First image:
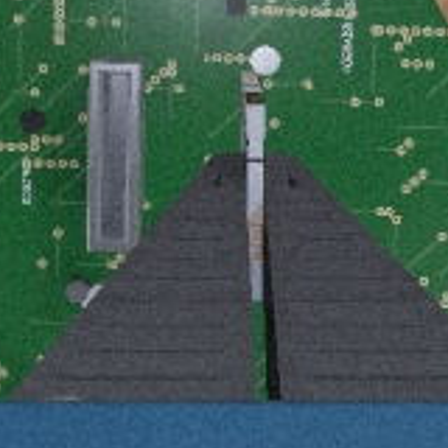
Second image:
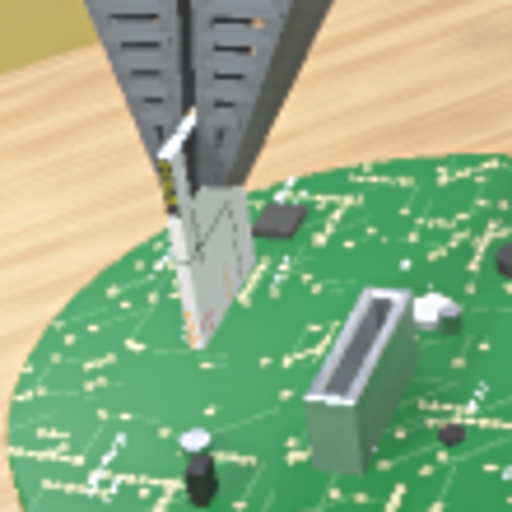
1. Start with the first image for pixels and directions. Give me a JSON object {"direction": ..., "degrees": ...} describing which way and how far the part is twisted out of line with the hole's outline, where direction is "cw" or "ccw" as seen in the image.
{"direction": "ccw", "degrees": 2}
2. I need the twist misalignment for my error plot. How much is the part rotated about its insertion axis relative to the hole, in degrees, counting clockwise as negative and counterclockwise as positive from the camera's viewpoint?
2°
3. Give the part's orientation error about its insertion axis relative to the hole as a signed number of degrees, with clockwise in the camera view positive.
-2°
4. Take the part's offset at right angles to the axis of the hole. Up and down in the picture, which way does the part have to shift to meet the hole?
Down
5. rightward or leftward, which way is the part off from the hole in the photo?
rightward
